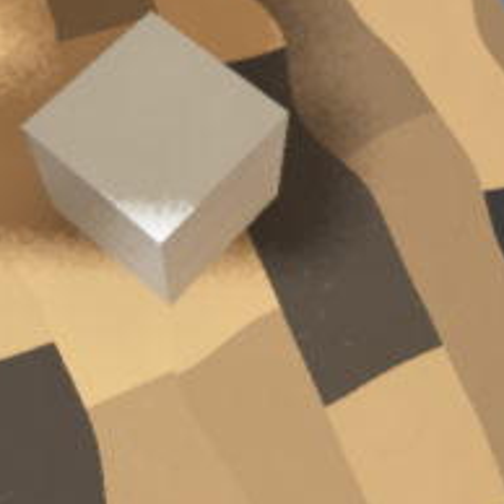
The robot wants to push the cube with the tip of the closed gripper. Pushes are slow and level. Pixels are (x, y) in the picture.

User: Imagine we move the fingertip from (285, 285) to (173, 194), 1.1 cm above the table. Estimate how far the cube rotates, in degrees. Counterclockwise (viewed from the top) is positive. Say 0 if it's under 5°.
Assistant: 0

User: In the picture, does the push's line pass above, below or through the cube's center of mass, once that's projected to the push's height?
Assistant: Through it
